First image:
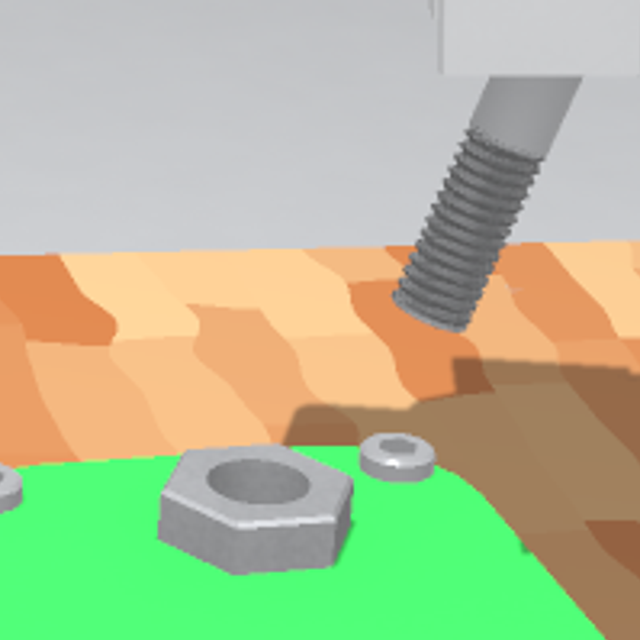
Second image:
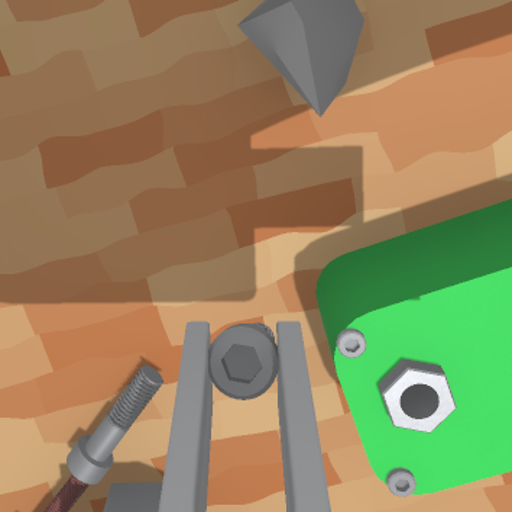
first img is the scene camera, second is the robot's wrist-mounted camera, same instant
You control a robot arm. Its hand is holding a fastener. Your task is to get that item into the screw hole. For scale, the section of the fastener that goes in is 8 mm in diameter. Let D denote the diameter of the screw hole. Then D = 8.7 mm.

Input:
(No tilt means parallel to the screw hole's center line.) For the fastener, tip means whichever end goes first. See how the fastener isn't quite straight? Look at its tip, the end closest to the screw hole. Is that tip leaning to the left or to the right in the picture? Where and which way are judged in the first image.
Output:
Left
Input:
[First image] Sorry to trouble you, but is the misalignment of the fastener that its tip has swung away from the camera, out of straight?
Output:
No
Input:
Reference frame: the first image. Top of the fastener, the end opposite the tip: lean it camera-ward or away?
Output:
Camera-ward
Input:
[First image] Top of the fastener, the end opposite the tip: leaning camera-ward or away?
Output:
Away
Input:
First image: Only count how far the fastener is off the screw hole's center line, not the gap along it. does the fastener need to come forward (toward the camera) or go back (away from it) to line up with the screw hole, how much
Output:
forward, 36.8 mm
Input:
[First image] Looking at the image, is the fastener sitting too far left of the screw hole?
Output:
No
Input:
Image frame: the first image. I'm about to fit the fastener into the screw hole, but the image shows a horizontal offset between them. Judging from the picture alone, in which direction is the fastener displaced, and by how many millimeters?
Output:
Right, 13.4 mm.
